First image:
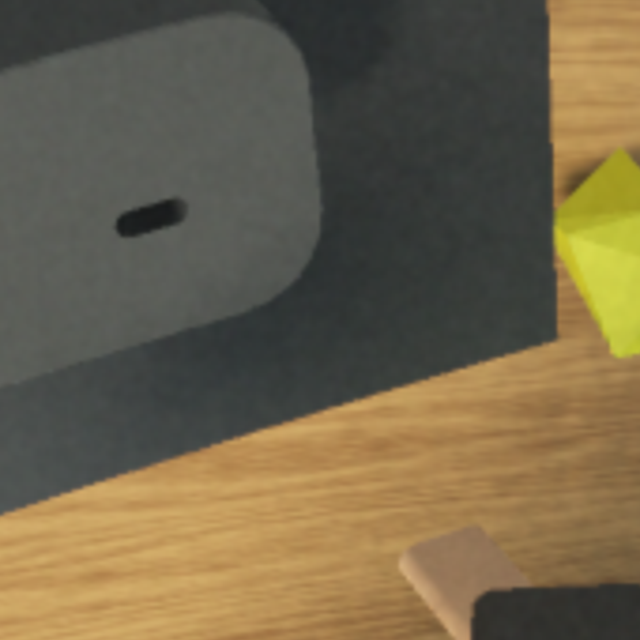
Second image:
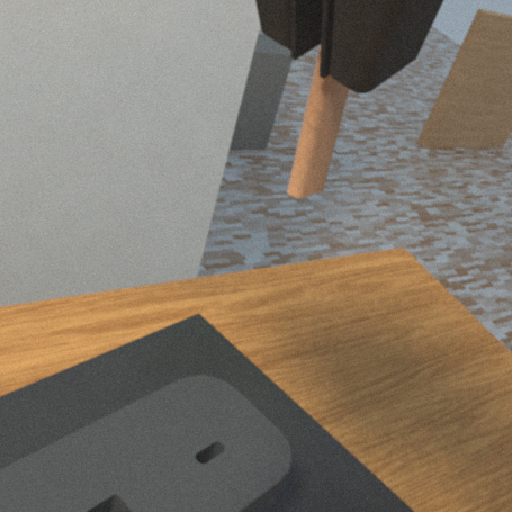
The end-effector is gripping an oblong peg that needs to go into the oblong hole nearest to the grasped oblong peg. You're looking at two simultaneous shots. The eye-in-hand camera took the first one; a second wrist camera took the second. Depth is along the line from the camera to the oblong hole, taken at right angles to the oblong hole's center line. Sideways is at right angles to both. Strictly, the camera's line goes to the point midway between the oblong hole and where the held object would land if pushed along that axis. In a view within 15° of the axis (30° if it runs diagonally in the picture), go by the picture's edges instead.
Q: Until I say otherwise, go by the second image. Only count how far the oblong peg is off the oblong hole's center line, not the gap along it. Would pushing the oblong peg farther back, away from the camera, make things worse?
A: Yes
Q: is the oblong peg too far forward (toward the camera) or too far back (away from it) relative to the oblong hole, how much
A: too far back, 4.6 mm
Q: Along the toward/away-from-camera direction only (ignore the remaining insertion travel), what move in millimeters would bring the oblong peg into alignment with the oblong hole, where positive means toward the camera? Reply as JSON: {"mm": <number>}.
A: {"mm": 4.6}
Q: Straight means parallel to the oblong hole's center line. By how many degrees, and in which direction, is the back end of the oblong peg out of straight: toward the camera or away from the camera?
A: 4°, away from the camera
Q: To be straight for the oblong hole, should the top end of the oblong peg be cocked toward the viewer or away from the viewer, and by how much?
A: Toward the viewer, 4°
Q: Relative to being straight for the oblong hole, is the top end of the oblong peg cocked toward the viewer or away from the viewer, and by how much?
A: Away from the viewer, 4°
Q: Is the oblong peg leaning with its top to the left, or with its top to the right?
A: Top to the left
